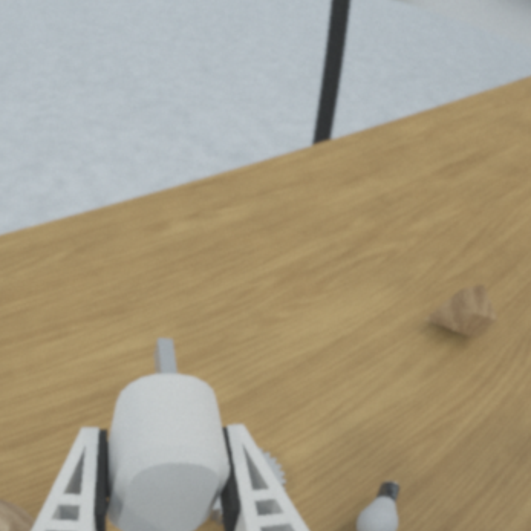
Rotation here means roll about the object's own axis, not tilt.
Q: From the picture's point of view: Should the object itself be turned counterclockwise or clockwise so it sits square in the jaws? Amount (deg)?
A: Counterclockwise, 9 degrees
